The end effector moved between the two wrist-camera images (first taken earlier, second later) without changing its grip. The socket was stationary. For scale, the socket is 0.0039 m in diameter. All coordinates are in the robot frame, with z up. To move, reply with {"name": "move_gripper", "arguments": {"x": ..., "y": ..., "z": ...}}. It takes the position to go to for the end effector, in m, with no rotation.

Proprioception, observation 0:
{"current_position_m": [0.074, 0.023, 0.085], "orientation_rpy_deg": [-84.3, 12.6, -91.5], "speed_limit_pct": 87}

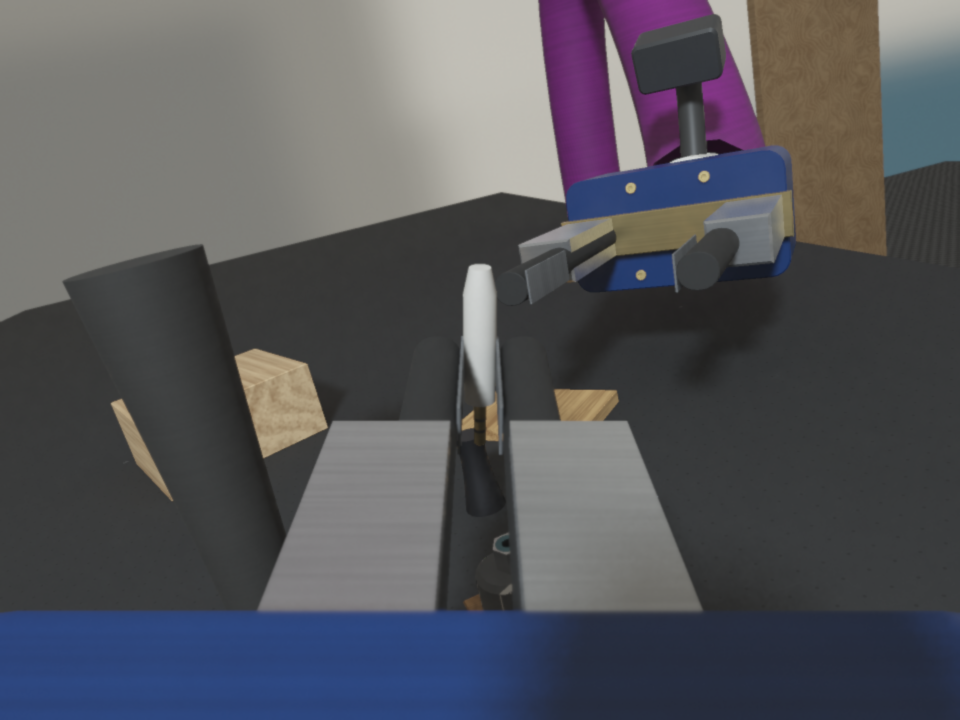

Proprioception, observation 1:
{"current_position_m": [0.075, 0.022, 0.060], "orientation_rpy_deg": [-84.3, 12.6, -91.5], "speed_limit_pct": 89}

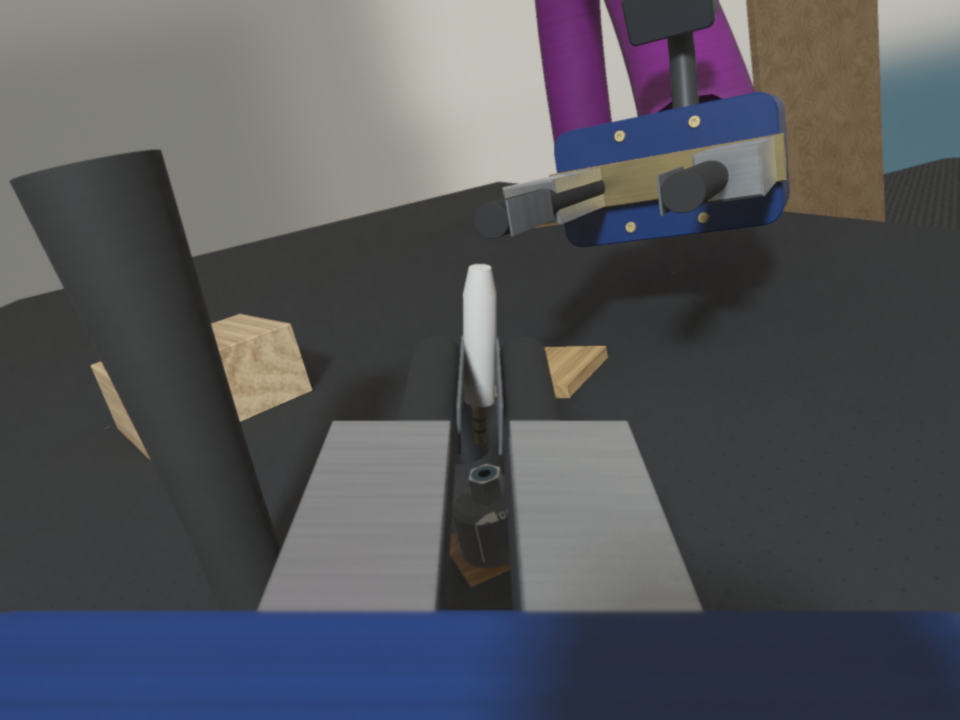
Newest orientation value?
[-84.3, 12.6, -91.5]
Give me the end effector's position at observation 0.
[0.074, 0.023, 0.085]
